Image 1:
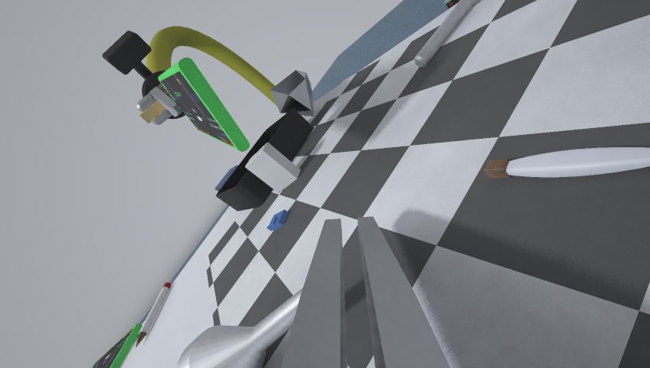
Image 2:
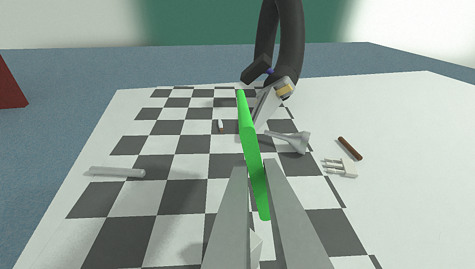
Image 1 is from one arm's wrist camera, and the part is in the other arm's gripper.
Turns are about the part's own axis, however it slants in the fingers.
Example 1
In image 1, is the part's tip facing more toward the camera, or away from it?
toward
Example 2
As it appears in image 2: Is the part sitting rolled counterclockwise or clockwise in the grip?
counterclockwise
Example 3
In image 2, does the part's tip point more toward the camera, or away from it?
away
